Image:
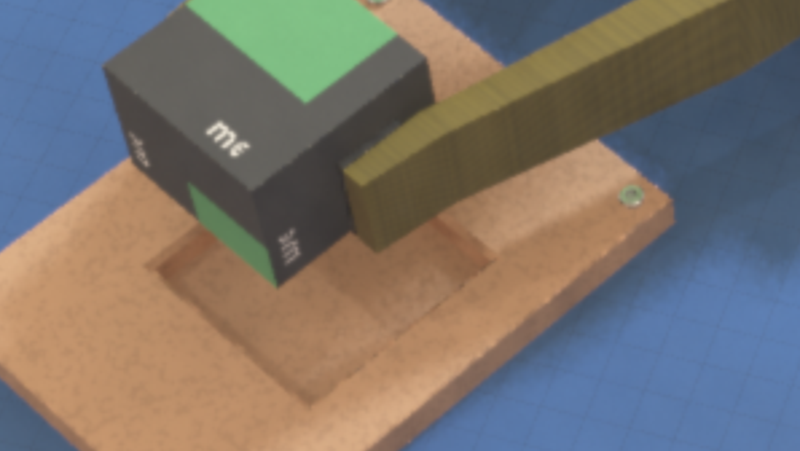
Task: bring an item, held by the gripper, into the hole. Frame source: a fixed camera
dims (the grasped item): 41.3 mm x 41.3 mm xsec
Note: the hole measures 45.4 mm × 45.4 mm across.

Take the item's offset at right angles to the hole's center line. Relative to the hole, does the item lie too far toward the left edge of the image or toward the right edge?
It lies too far toward the left edge.
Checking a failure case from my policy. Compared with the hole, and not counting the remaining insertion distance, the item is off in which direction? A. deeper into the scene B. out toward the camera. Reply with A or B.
A
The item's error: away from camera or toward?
Away from the camera.
